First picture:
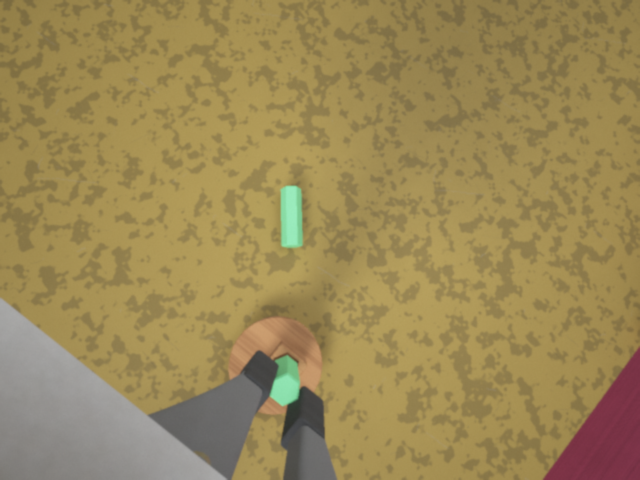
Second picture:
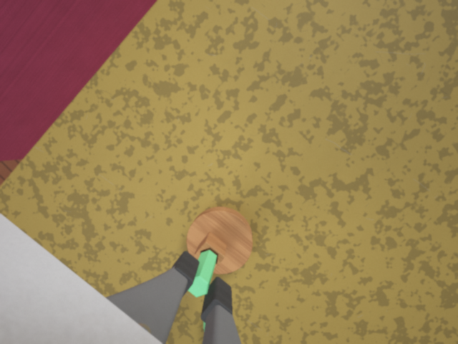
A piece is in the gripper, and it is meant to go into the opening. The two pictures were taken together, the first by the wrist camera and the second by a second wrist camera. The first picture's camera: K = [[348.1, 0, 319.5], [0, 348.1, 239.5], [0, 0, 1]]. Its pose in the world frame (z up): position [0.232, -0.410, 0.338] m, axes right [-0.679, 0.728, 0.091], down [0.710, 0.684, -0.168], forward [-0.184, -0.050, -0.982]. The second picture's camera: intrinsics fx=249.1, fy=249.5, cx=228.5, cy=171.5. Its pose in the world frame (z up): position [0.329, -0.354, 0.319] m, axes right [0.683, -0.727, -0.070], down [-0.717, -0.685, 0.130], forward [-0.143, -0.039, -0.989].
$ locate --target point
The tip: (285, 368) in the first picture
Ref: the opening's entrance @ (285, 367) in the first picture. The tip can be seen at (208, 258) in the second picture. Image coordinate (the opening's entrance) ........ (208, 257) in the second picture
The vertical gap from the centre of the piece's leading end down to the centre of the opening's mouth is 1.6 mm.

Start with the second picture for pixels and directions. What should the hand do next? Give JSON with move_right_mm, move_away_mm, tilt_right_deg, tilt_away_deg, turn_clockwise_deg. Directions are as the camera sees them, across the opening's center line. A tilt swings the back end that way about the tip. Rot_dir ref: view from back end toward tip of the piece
{"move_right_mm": 0.0, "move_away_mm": 0.1, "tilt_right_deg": 1, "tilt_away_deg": 2, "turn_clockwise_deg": 0}
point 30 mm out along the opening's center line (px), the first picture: (284, 381)
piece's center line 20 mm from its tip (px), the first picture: (285, 379)
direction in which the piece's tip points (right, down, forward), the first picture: [-0.10, 0.13, 0.99]
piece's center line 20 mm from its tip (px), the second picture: (202, 273)
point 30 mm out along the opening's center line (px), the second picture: (200, 283)
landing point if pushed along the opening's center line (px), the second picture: (208, 257)
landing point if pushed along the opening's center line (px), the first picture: (285, 367)

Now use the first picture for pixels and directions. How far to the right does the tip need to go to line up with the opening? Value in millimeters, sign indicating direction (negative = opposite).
0

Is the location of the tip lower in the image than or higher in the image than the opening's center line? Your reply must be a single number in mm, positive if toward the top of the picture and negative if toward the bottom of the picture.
0
